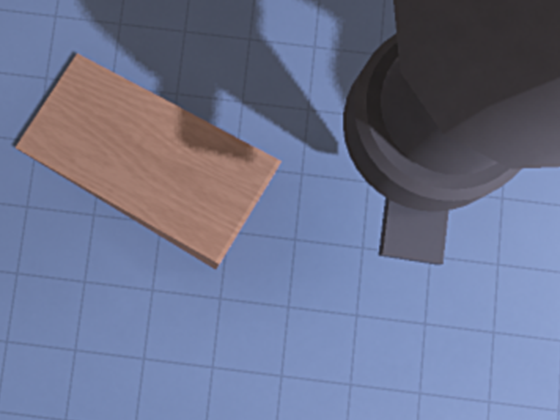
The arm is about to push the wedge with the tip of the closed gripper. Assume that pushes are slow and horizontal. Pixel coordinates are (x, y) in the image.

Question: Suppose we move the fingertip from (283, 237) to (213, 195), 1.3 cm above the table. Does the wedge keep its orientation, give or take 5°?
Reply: Yes

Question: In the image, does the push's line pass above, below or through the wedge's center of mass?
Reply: Through it

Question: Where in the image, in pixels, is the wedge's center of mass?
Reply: (171, 172)

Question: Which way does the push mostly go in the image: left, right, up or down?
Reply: left
